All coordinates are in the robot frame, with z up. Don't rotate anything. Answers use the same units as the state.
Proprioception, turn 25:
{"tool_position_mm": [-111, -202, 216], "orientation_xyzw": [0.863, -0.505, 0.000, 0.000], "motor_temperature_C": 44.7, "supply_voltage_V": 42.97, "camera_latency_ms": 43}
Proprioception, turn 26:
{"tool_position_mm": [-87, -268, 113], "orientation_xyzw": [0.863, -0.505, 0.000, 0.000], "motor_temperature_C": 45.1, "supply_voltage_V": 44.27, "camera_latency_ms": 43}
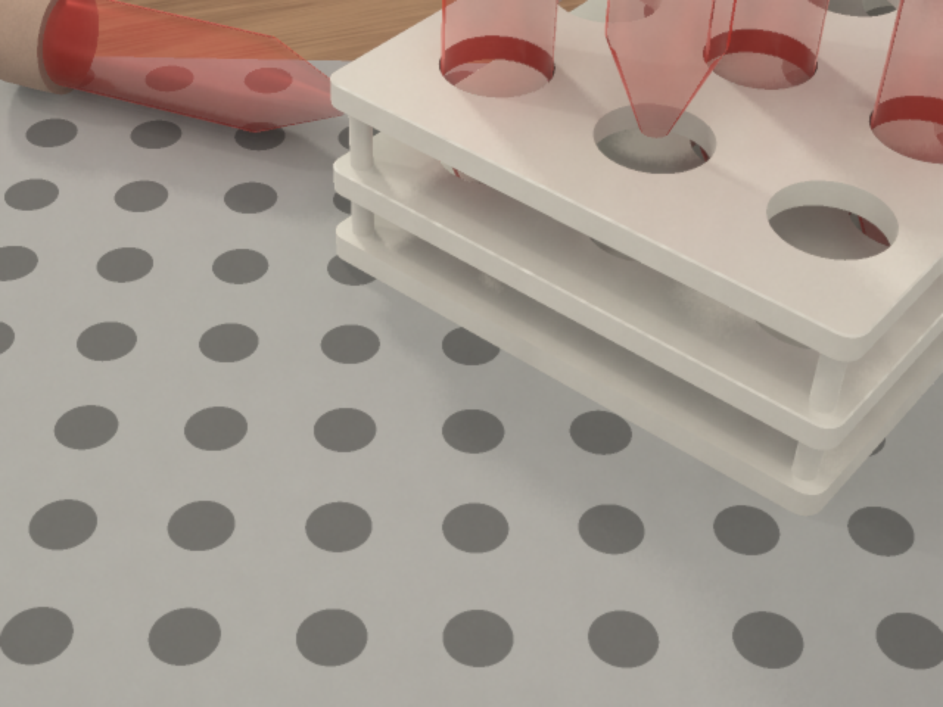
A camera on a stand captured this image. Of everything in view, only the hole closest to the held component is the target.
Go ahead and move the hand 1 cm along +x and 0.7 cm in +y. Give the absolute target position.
[-77, -261, 113]

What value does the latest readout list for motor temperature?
45.1 C

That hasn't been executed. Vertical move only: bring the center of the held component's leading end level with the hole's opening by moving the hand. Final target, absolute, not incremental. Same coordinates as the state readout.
[-87, -268, 111]

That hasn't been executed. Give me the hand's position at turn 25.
[-111, -202, 216]
